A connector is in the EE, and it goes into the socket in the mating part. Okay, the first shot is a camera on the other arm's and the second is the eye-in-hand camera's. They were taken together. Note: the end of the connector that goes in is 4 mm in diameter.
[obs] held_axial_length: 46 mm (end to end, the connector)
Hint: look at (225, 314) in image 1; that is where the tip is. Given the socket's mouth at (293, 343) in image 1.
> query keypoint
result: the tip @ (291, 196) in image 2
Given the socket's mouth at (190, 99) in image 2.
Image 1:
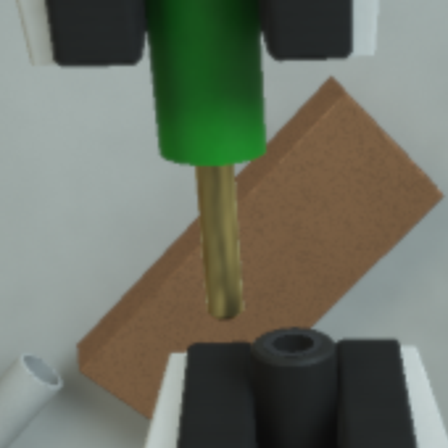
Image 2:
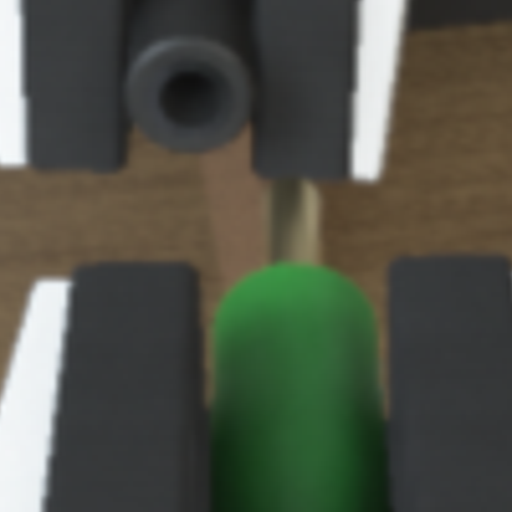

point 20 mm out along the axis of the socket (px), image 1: (285, 152)
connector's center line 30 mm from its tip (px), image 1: (203, 24)
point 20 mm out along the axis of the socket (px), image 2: (183, 248)
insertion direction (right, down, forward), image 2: [-0.08, -0.62, 0.78]
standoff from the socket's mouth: 0.0 cm
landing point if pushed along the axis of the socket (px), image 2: (290, 194)
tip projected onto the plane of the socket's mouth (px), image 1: (225, 317)
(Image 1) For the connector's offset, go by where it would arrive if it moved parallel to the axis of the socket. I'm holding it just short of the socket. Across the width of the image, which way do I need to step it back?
To the right.
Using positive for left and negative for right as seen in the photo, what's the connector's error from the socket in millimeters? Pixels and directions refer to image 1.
+7 mm
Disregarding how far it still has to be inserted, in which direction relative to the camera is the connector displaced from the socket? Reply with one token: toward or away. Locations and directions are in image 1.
away
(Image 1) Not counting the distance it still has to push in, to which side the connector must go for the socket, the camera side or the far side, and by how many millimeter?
To the camera side, 7 mm.
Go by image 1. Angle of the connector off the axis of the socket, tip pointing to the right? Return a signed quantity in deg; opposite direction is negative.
0
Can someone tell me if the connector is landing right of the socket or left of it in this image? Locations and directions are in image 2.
It's landing right of it.
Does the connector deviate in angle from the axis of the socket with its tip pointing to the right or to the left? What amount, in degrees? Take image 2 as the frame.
0°
